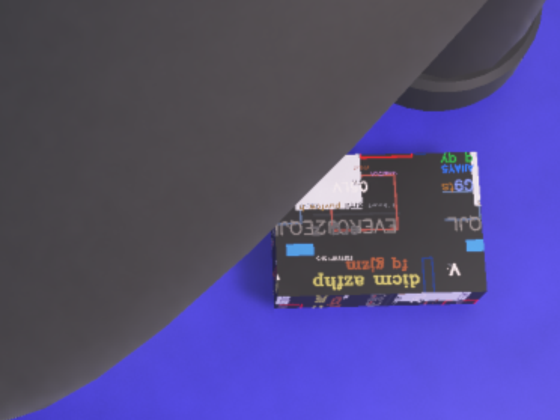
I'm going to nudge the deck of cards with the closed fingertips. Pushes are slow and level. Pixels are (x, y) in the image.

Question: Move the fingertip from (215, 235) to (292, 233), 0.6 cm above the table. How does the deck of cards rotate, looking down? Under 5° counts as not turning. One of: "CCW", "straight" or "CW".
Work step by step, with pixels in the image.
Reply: In the image, it goes mostly right.
The center of mass is at (374, 230).
The push's line passes through the center of mass.
Pushing right, through the center of mass, slides it with almost no turn.
Answer: straight
